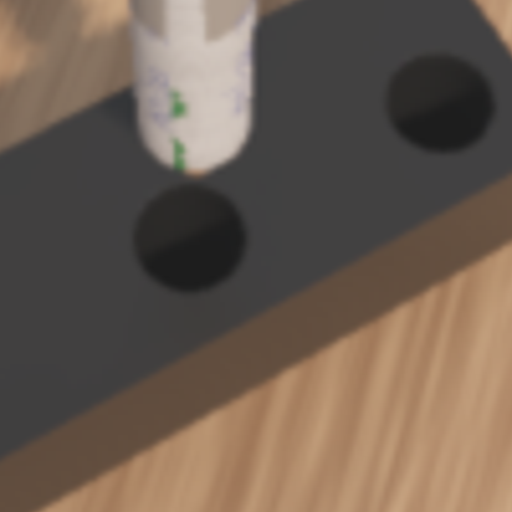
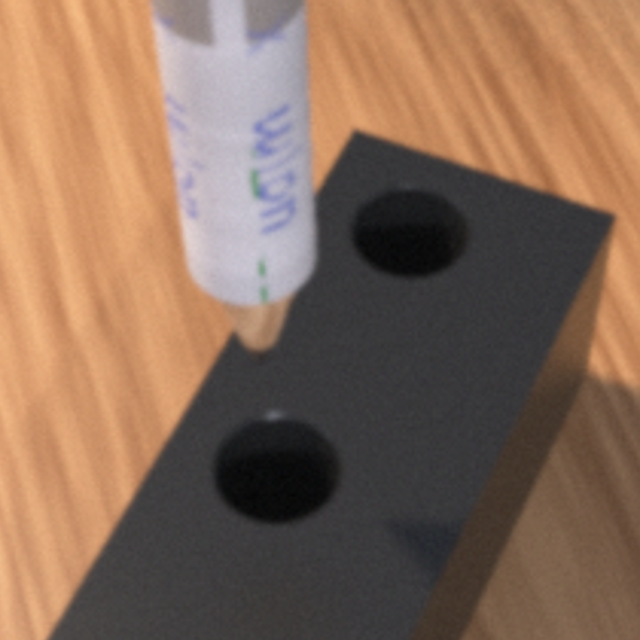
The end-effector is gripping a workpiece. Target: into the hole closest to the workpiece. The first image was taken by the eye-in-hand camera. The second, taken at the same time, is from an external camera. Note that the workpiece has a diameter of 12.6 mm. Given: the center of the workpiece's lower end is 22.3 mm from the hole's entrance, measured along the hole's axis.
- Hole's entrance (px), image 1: (189, 236)
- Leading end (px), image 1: (195, 173)
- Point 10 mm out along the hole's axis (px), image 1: (188, 209)
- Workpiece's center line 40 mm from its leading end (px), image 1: (191, 31)
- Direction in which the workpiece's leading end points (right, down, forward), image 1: [0.01, 0.52, 0.86]
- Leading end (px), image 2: (260, 359)
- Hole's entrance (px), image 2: (277, 467)
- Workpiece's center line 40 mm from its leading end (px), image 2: (235, 81)
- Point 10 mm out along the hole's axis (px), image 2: (273, 419)
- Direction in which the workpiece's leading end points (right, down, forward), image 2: [0.02, 0.49, 0.87]
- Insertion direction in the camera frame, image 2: [0.02, 0.49, 0.87]
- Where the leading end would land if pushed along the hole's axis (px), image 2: (270, 472)
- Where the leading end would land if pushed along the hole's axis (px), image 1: (197, 235)
